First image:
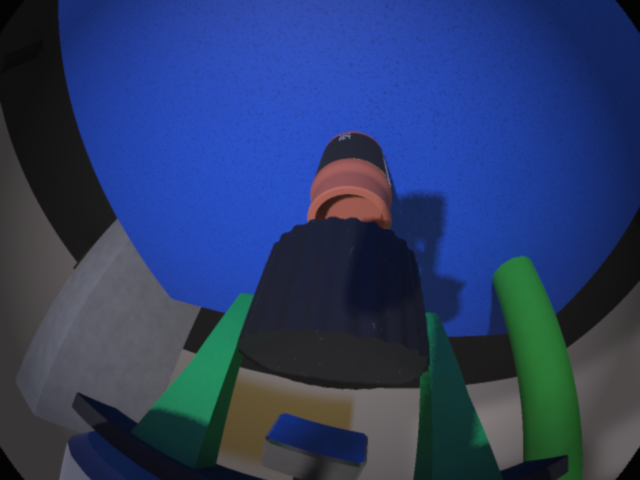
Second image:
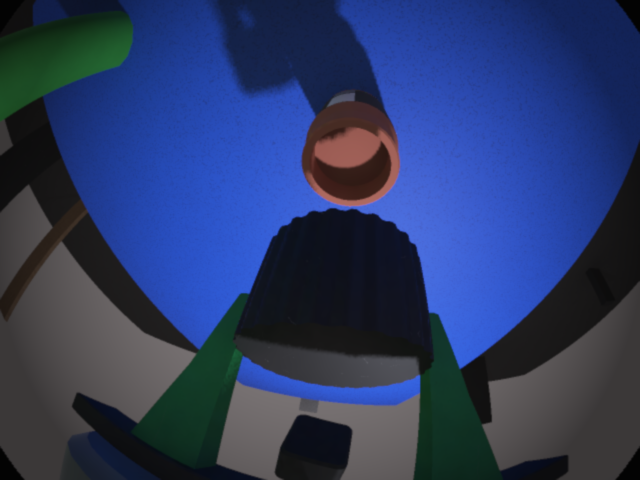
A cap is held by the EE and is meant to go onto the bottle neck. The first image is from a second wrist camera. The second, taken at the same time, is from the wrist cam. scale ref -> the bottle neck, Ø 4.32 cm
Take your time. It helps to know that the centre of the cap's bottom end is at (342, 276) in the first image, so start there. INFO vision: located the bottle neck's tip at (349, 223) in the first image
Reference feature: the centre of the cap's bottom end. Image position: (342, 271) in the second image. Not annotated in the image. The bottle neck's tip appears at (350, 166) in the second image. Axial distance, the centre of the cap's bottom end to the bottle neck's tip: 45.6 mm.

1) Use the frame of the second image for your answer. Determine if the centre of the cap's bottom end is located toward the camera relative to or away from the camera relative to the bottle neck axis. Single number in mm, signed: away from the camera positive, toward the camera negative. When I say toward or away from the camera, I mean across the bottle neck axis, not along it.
+15
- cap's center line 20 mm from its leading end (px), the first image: (336, 332)
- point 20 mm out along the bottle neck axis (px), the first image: (346, 252)
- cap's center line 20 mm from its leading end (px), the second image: (336, 328)
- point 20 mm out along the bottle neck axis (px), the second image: (348, 189)
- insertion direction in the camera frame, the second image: [0.14, -0.68, 0.72]
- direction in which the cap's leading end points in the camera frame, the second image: [0.14, -0.68, 0.72]
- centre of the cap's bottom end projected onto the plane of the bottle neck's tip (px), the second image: (349, 194)
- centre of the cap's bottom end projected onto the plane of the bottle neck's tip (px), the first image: (349, 199)
